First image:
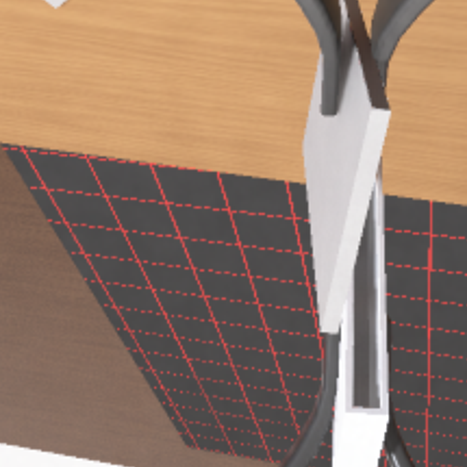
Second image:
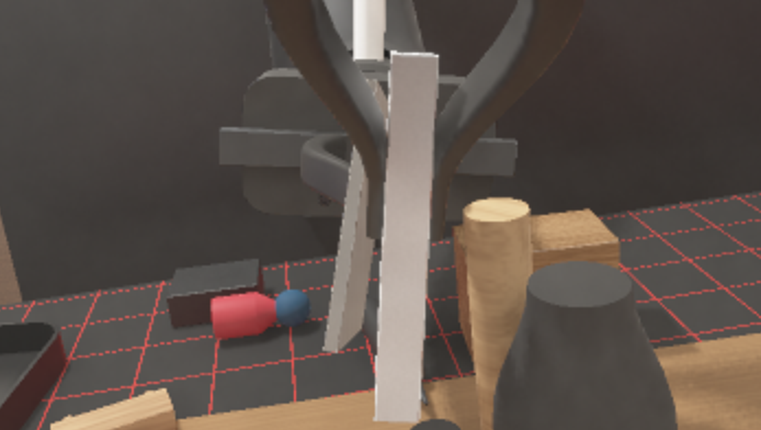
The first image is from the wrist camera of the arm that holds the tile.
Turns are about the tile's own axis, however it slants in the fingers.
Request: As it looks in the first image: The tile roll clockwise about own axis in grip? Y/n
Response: No

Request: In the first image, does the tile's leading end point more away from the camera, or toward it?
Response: Away

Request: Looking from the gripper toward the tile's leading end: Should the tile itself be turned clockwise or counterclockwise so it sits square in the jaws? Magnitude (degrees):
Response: Clockwise, 6.1 degrees
